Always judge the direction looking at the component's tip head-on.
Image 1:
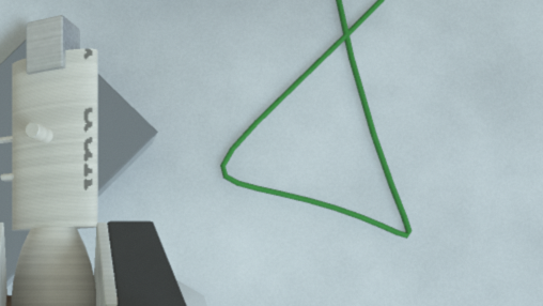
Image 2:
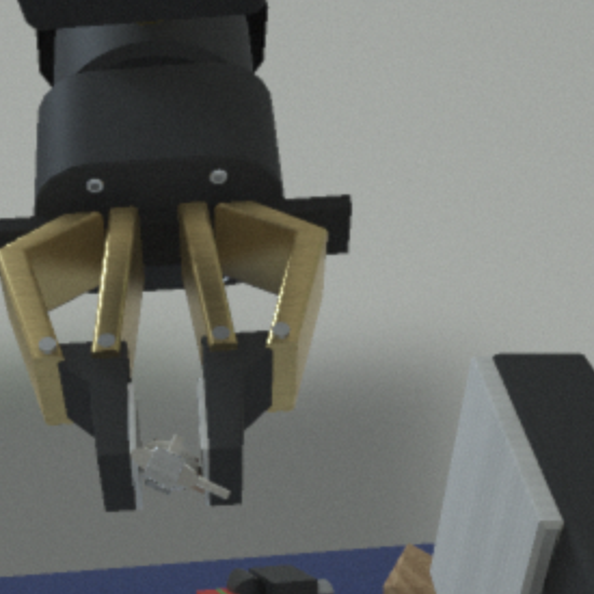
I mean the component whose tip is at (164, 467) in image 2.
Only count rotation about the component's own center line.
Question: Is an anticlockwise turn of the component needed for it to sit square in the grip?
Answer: yes
